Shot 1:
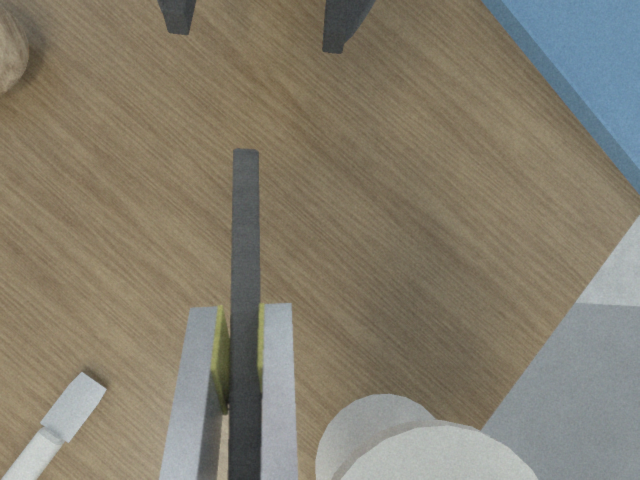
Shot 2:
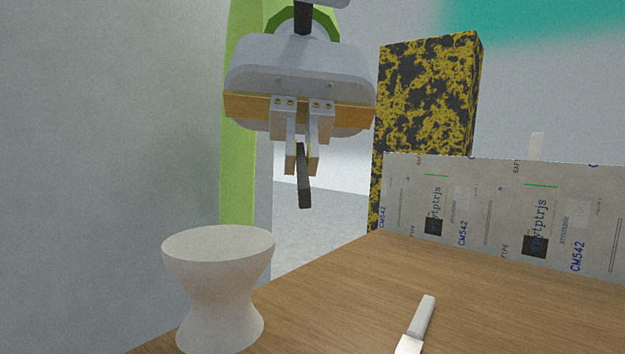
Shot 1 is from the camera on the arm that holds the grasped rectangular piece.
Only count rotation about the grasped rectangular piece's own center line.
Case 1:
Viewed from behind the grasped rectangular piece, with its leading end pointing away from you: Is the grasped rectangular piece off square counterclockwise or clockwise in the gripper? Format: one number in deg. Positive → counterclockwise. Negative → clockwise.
-8.2

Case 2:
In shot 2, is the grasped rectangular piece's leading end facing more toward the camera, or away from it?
Toward

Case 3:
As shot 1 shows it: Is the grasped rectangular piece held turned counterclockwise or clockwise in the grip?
Clockwise

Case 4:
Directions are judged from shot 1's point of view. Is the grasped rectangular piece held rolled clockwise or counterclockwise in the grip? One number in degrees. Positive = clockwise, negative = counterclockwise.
8.2

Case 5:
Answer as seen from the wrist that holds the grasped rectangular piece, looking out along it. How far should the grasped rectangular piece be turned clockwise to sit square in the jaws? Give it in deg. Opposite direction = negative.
-8.2
